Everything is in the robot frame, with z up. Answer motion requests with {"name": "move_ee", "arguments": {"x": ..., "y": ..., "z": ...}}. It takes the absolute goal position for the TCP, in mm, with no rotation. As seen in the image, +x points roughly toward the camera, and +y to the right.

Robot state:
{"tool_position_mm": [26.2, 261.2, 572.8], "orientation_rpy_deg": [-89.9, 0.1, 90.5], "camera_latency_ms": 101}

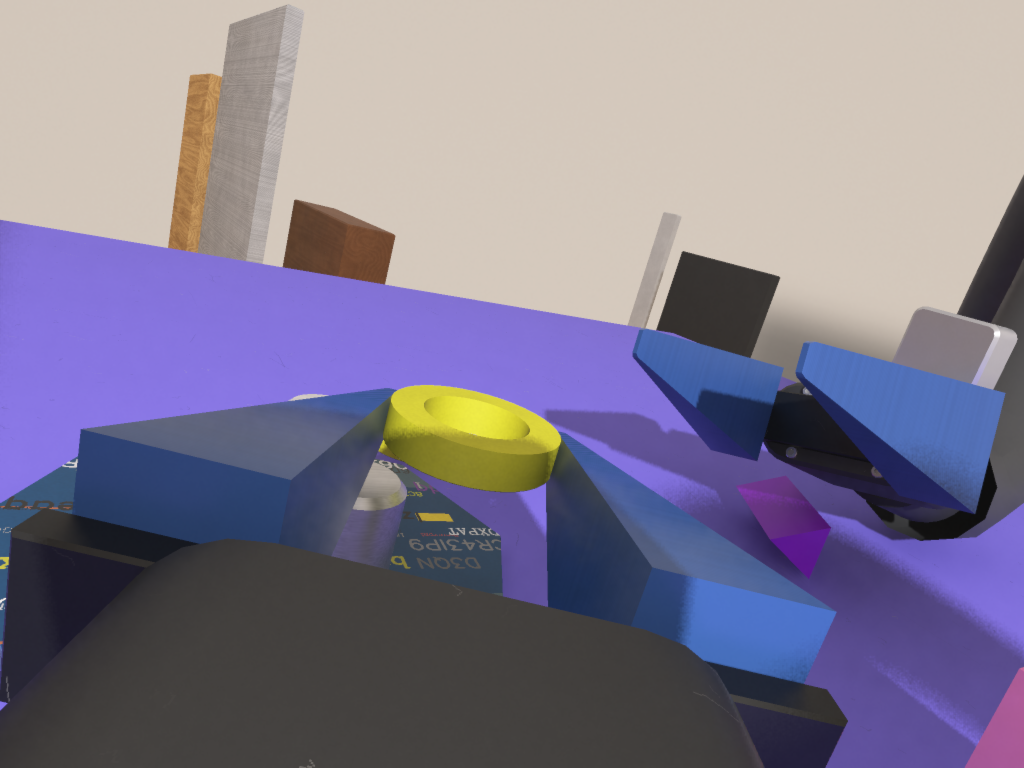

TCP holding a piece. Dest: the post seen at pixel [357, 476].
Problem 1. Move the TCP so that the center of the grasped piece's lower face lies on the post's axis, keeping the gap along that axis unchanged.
{"name": "move_ee", "arguments": {"x": 31.1, "y": 236.8, "z": 572.8}}
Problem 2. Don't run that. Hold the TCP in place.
{"name": "move_ee", "arguments": {"x": 26.2, "y": 261.2, "z": 572.8}}
